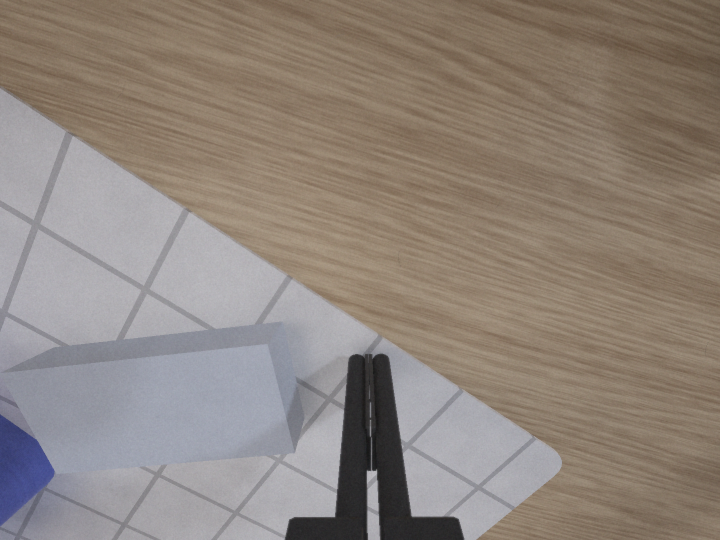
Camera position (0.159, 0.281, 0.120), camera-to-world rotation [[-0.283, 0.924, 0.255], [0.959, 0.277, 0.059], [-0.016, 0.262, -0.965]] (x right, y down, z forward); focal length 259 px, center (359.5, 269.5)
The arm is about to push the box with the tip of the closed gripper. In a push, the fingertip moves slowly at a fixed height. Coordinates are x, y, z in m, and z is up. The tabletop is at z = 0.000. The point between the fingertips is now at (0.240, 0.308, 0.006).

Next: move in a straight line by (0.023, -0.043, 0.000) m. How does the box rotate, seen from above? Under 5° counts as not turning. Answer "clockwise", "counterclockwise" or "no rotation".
no rotation
